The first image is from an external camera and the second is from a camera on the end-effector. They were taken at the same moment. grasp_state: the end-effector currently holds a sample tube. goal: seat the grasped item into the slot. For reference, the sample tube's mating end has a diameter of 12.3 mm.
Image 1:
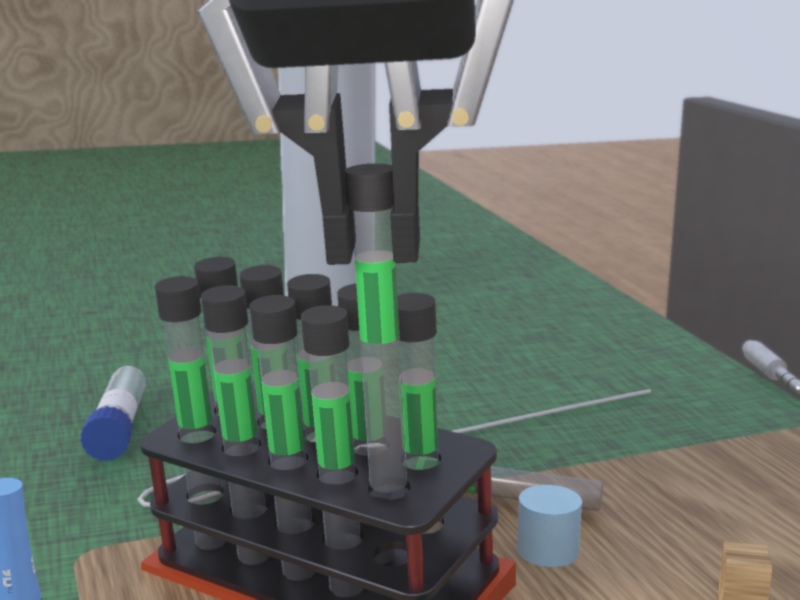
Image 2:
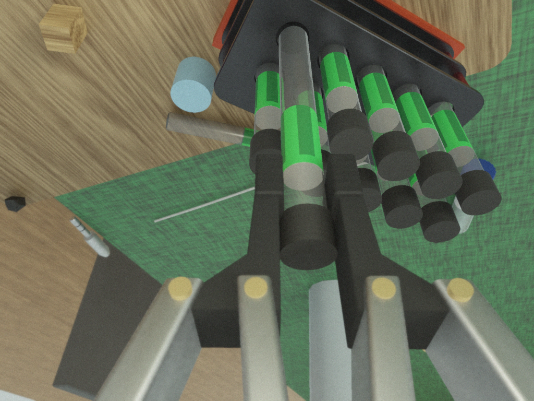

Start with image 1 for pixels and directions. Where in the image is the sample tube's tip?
(388,484)
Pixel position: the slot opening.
(389,488)
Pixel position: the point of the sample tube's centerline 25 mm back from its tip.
(384,415)
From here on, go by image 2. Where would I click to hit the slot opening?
(292,38)
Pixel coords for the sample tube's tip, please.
(293,38)
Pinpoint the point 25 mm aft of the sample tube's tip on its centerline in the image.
(295,73)
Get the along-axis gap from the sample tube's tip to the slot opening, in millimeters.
2
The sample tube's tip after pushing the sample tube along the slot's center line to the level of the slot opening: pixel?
(292,36)
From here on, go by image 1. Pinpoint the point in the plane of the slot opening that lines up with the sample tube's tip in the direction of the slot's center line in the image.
(389,489)
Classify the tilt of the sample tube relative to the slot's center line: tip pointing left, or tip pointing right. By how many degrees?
0°
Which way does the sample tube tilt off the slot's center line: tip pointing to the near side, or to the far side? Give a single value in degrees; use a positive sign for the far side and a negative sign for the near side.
-3
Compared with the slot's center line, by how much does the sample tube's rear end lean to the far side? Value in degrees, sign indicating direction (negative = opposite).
+3
